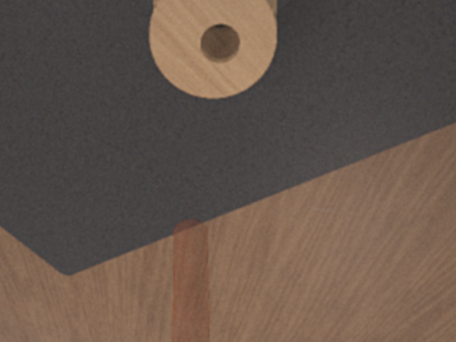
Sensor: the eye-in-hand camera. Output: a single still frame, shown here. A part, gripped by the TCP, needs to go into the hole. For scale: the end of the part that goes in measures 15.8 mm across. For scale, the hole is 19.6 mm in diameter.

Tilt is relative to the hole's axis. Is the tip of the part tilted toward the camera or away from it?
away
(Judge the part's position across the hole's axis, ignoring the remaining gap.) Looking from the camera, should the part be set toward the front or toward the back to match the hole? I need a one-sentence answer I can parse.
It should be set toward the front.
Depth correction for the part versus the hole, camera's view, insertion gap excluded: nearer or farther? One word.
nearer
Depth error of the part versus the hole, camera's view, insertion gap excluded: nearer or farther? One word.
farther
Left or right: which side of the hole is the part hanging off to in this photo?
left
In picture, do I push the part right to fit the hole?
Yes
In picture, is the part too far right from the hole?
No
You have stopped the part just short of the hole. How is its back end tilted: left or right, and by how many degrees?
Right, 3.5°
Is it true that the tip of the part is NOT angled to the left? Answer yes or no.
no
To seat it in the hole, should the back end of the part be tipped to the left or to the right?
left
